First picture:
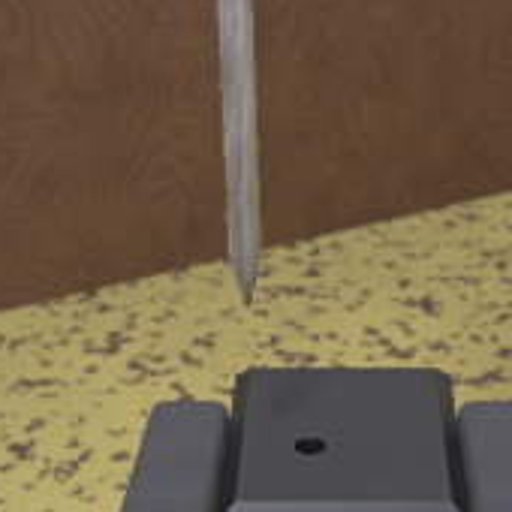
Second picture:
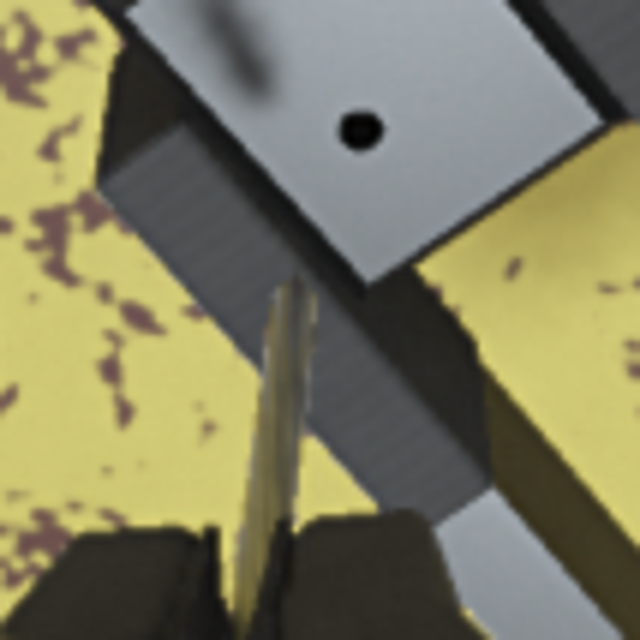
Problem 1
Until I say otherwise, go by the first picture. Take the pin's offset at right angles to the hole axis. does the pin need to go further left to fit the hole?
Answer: no

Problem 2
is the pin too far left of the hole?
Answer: yes

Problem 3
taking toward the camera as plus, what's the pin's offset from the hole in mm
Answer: -1.2 mm

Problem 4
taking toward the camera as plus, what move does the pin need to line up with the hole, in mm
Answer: +1.2 mm

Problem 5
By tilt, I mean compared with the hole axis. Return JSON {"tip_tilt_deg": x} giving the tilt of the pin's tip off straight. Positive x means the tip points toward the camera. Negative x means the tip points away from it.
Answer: {"tip_tilt_deg": 8}
